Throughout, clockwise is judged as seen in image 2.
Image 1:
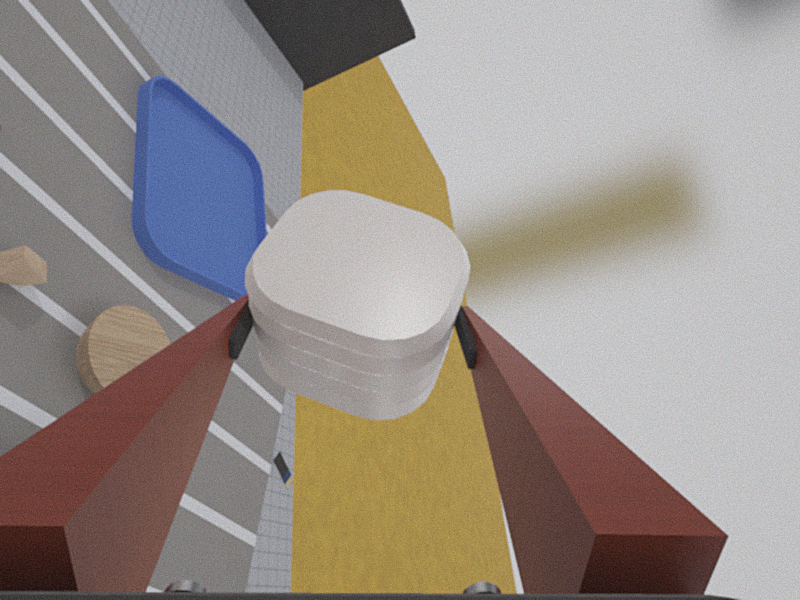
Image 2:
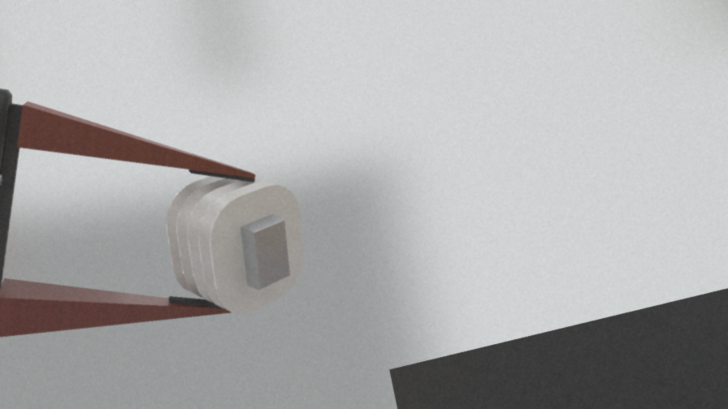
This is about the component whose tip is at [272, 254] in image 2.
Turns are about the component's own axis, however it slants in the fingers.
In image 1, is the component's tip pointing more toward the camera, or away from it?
away
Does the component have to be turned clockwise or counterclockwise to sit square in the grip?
clockwise
